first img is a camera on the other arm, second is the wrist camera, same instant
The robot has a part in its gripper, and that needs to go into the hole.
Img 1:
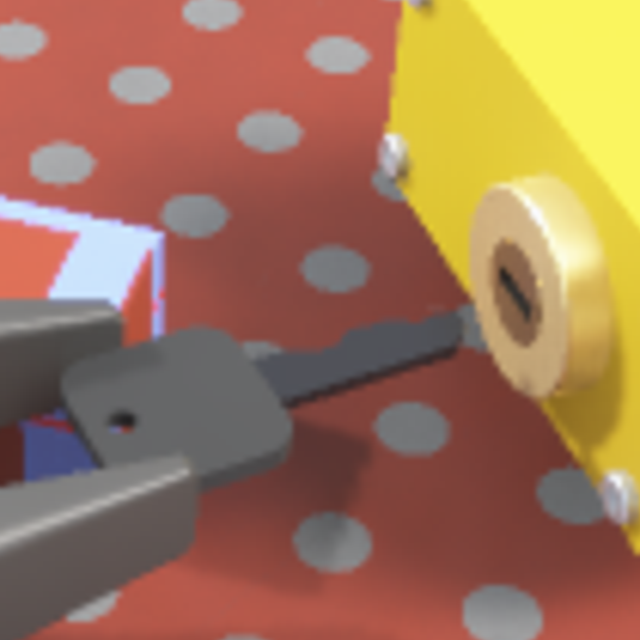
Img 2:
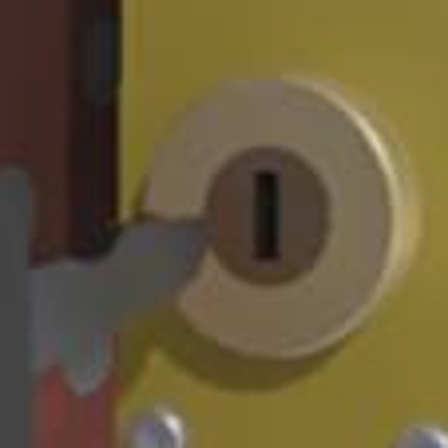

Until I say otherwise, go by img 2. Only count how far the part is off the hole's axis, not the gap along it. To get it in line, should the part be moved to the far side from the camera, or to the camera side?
To the camera side, 3.1 mm.
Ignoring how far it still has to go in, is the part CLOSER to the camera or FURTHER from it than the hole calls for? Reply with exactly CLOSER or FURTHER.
FURTHER
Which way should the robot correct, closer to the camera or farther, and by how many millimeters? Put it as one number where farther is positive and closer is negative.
-3.1 mm
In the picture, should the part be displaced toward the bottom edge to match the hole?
Yes
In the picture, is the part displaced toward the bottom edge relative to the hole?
No
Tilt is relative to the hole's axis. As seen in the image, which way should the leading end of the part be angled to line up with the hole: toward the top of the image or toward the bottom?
bottom
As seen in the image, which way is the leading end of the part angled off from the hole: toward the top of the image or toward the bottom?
top
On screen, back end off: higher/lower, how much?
Lower, 6°
